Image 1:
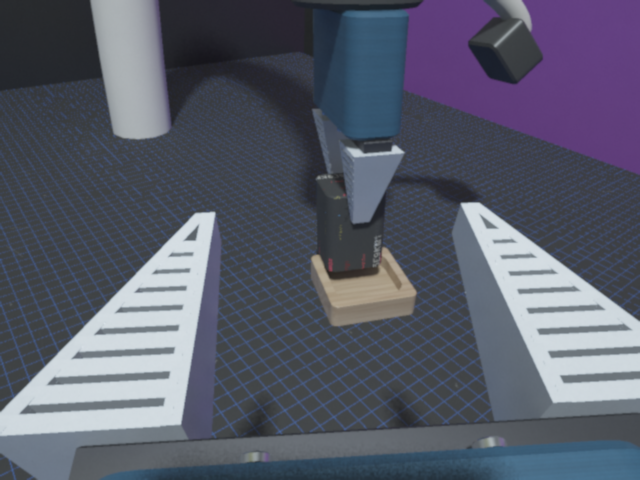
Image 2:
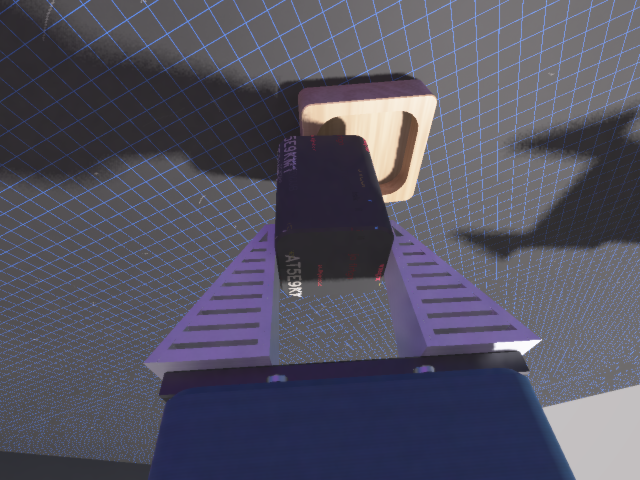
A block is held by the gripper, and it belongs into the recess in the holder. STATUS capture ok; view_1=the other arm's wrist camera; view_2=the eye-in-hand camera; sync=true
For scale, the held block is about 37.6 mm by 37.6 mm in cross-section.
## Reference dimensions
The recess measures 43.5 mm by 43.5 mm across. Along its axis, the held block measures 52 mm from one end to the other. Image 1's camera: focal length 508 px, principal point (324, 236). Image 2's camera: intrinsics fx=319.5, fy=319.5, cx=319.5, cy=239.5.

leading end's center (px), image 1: (348, 255)
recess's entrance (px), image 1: (361, 274)
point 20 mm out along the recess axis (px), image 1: (364, 248)
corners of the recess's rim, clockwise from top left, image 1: (320, 259), (381, 251), (406, 290), (339, 300)
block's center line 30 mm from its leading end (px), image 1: (349, 215)
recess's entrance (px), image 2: (365, 160)
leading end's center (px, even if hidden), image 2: (322, 172)
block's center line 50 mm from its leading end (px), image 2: (332, 262)
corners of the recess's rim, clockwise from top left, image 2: (315, 118), (423, 108), (403, 193), (318, 202)
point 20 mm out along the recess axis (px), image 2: (376, 188)
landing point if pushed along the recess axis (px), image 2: (321, 170)
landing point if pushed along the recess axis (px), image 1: (348, 257)

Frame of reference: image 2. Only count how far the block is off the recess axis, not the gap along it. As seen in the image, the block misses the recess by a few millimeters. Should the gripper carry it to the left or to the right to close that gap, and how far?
To the right, 19.7 mm

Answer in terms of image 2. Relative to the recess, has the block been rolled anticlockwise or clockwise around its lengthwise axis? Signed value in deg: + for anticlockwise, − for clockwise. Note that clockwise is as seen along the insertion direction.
-2

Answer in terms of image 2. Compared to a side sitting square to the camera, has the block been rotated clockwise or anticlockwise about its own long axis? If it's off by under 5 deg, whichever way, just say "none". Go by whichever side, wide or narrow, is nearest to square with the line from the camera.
clockwise

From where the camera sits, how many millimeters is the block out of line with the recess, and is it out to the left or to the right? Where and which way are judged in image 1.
10.0 mm, to the left

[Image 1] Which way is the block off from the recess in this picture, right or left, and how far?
Left, 10.0 mm
